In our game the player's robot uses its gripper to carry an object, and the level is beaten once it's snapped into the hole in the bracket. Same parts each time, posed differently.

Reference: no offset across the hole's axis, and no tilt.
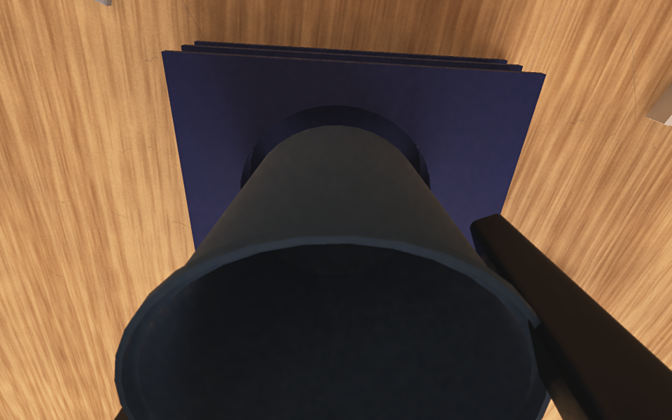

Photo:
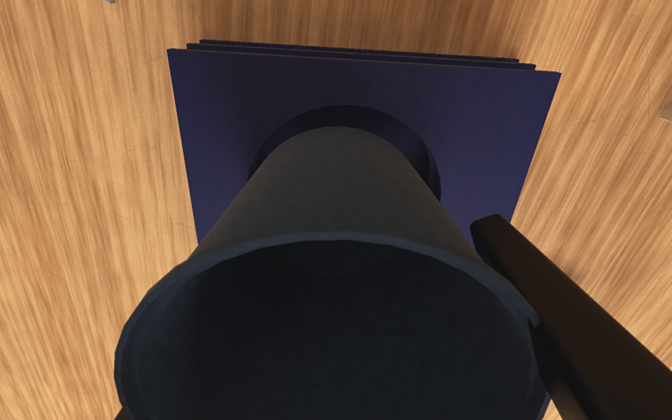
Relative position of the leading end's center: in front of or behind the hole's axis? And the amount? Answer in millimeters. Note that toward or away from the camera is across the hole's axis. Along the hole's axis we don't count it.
behind, 1.1 mm
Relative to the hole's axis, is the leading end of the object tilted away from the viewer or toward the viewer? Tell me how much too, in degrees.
0°
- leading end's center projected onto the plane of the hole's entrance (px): (336, 205)

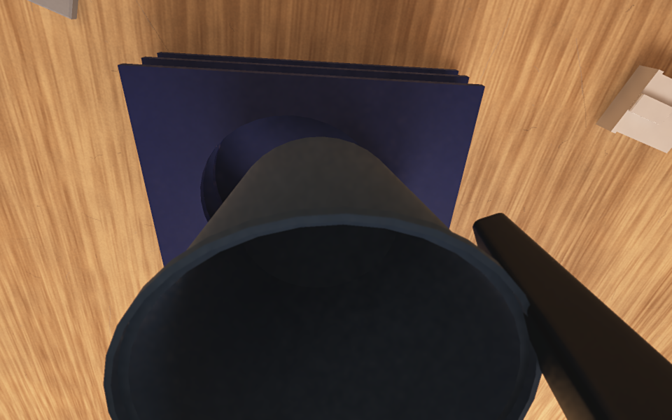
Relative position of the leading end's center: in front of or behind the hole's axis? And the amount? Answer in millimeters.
in front, 1.6 mm
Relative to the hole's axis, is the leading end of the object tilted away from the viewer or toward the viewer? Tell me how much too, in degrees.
away, 5°
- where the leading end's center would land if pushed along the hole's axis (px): (320, 205)

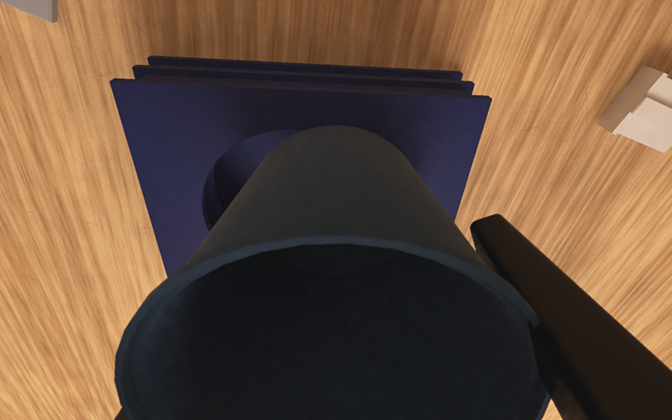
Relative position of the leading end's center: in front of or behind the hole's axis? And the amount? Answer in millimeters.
in front, 7.6 mm
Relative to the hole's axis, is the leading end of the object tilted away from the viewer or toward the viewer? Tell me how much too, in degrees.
away, 5°
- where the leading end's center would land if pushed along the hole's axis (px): (334, 197)

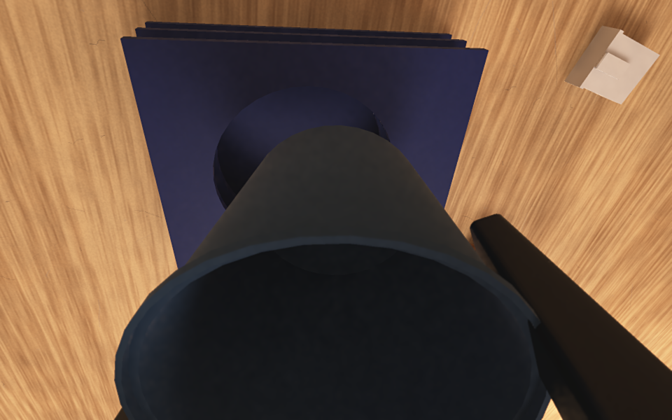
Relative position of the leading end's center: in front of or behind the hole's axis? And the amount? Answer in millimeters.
behind, 3.7 mm
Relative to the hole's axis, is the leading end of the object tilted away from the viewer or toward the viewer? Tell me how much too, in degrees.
away, 7°
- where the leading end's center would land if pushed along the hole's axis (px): (326, 181)

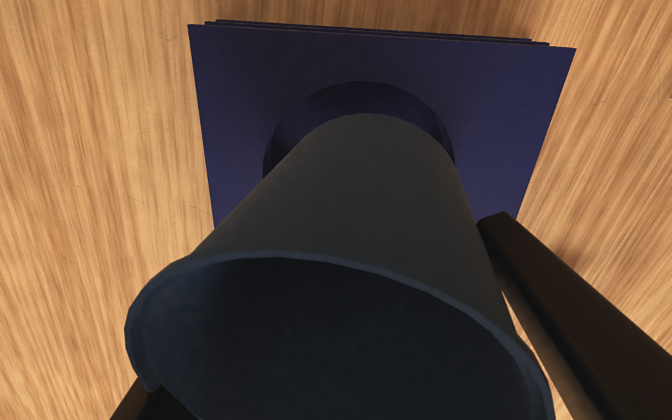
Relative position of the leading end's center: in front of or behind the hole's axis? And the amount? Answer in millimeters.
behind, 2.5 mm
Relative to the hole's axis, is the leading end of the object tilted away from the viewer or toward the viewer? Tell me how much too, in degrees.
toward, 3°
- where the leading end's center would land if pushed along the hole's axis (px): (366, 186)

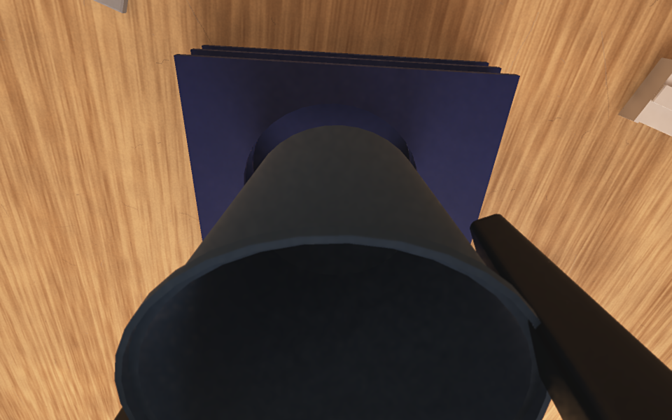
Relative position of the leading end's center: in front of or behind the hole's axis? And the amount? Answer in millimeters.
in front, 2.3 mm
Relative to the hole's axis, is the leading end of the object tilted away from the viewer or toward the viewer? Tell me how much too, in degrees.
0°
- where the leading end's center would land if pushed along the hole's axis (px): (336, 185)
